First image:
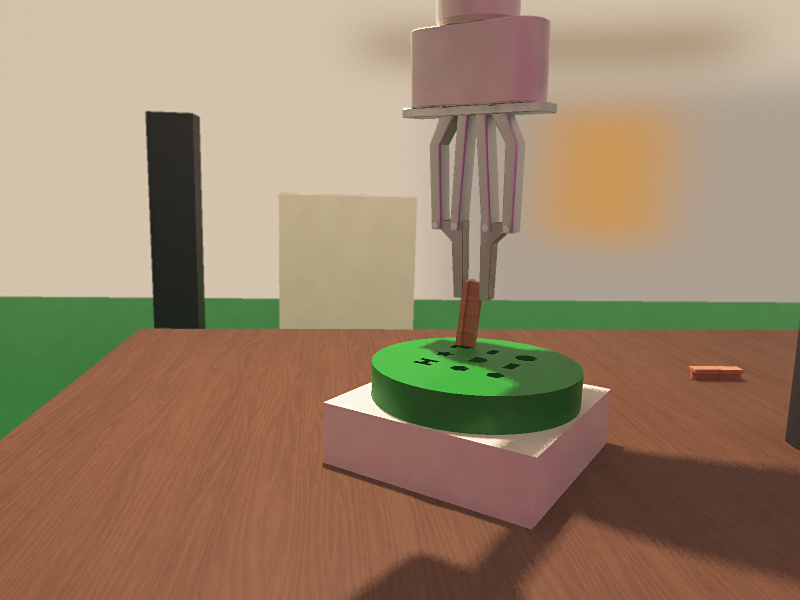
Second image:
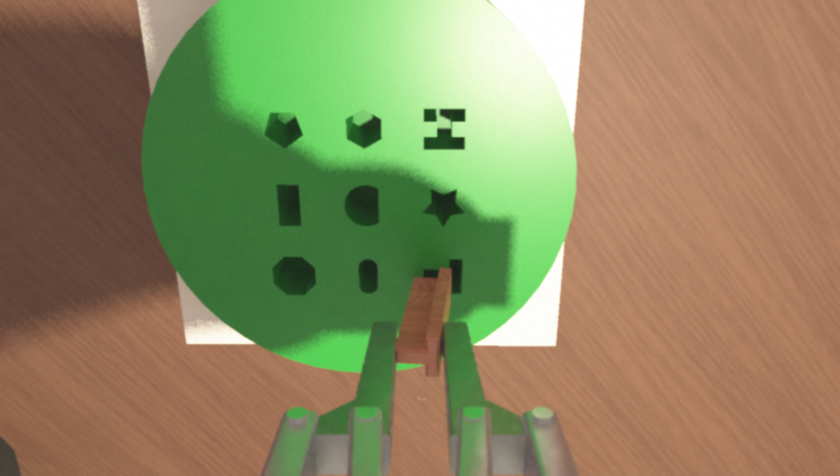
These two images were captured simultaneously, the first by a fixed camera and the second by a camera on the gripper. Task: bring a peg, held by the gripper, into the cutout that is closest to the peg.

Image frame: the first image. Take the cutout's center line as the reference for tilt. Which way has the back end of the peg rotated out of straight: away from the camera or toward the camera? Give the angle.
Toward the camera, 3°
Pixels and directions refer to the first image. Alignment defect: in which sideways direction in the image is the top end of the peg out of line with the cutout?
Right
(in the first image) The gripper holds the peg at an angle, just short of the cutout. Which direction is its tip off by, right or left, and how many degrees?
Left, 4 degrees
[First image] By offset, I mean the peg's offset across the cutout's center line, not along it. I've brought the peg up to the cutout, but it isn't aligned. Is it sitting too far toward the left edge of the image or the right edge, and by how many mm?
The right edge, 4 mm
